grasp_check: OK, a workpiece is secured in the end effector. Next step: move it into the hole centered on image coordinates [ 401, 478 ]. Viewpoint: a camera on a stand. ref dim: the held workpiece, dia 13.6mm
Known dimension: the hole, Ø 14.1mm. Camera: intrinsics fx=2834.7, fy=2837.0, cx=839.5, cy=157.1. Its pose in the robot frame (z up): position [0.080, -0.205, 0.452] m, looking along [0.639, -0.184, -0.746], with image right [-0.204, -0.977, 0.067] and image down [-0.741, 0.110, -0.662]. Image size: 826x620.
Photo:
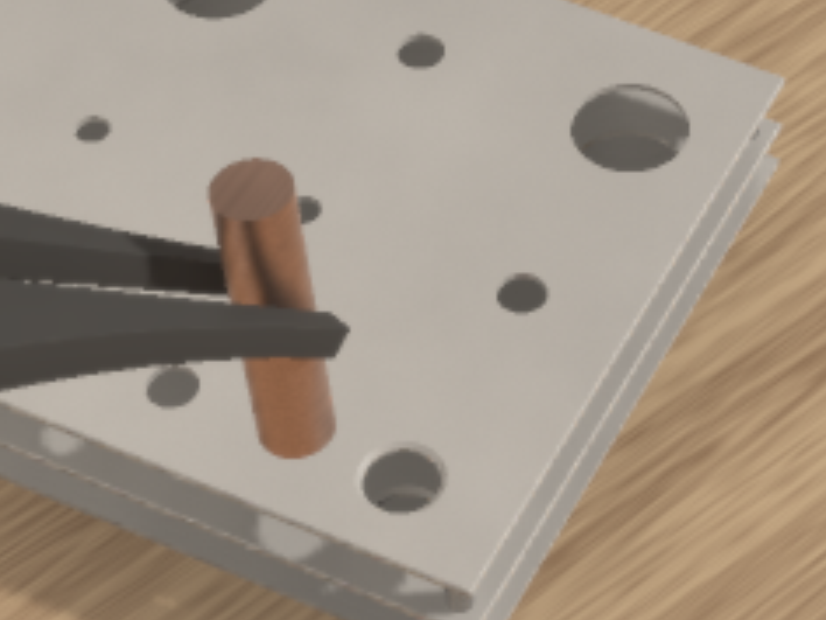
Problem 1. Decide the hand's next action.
Swing the workpiece's back end 2 degrees to the right and 3 degrees toward the viewer, pivoting on its bottom. Shift the workpiece 17 mm to the right and 2 mm away from the viewer. Then slide it straight in.
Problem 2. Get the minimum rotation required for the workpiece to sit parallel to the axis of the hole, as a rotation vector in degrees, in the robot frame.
[2, -3, 0]
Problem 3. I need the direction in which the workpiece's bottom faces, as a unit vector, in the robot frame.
[-0.05, -0.04, -1.00]
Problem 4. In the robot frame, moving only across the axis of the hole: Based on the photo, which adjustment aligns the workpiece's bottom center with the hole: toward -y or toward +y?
-y
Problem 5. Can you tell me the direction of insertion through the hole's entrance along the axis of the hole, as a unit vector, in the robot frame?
[0.00, 0.00, -1.00]
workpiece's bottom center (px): [296, 427]
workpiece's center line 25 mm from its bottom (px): [279, 334]
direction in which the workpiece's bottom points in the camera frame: [-0.02, 0.69, 0.72]
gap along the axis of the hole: 21 mm
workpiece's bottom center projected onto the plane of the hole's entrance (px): [305, 497]
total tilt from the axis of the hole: 3 degrees
